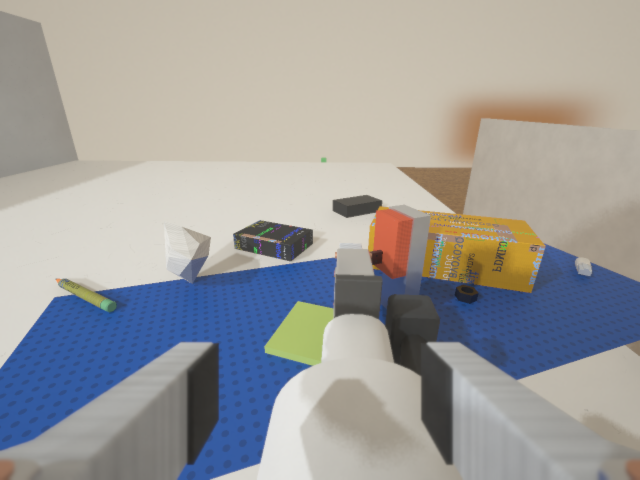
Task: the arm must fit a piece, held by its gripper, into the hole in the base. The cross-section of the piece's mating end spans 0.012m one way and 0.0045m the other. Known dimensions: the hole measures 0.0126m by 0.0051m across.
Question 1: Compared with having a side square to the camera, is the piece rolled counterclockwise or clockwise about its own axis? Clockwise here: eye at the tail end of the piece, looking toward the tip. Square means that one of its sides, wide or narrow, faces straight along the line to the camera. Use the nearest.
clockwise

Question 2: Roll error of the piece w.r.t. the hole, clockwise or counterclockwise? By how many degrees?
Can't tell exactly from this view: somewhere between 19 degrees clockwise and 13 degrees counterclockwise. A closer look or another angle would help.

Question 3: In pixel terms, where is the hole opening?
(380, 256)

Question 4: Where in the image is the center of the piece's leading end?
(380, 256)

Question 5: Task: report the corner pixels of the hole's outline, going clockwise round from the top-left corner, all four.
(379, 249), (382, 251), (381, 263), (378, 261)

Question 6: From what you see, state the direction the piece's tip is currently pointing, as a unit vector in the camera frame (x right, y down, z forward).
[0.91, -0.15, 0.38]

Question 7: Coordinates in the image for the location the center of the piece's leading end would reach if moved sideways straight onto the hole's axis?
(380, 256)

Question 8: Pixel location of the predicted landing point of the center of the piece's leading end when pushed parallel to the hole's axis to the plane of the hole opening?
(380, 256)
